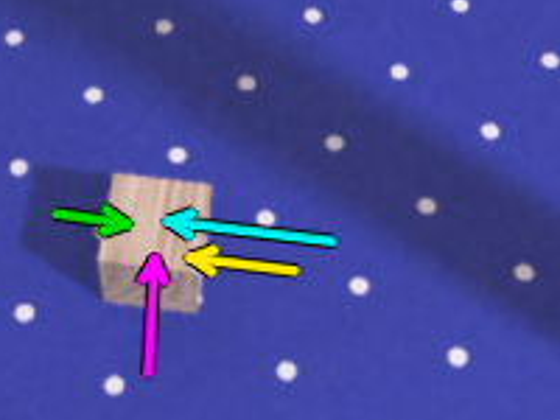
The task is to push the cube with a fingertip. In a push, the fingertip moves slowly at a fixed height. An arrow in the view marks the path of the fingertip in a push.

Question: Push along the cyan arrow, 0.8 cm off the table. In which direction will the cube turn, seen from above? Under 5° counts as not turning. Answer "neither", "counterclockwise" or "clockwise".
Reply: counterclockwise
